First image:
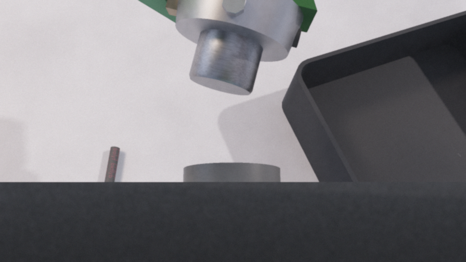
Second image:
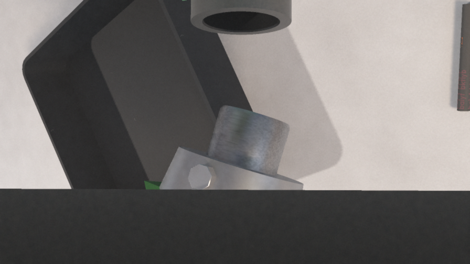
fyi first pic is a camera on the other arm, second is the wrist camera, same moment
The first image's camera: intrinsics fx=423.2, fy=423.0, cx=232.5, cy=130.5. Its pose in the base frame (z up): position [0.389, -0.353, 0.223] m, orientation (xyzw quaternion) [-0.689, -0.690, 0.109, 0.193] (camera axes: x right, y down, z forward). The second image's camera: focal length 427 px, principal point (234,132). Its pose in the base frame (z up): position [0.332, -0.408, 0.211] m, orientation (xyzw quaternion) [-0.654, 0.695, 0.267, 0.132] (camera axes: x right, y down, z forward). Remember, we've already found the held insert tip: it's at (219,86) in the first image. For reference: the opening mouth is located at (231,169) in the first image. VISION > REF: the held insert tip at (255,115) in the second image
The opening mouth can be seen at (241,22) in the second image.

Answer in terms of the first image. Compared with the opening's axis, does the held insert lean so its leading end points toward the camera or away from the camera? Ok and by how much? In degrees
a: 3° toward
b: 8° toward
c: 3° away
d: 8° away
d

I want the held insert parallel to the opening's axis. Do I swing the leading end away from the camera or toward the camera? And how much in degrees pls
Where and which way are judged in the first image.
8° toward

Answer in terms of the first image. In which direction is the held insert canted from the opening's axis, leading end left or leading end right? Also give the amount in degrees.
14° left

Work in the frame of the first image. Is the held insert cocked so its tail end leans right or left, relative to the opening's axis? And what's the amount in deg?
14° right

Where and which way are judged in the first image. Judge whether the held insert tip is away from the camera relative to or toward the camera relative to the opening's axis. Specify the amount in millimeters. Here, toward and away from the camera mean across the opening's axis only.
3 mm away

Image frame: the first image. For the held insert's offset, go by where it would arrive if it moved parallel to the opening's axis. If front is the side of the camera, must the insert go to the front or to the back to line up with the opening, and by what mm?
To the front, 3 mm.

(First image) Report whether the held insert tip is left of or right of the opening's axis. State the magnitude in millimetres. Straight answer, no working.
4 mm left

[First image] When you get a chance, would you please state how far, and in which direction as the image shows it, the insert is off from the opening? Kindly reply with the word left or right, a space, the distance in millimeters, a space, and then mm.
left 4 mm

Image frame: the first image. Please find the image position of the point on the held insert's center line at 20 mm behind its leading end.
(234,31)

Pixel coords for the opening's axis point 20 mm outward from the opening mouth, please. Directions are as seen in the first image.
(231,109)

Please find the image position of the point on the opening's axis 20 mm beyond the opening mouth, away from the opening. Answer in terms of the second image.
(240,87)

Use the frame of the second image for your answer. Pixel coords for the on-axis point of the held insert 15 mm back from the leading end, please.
(241,161)

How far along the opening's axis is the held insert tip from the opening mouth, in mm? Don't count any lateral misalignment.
29 mm

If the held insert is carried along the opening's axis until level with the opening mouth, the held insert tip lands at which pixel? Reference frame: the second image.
(256,23)

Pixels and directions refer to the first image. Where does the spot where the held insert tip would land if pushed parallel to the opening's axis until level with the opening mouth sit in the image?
(219,170)

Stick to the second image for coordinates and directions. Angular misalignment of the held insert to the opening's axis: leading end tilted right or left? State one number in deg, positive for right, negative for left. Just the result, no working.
+16
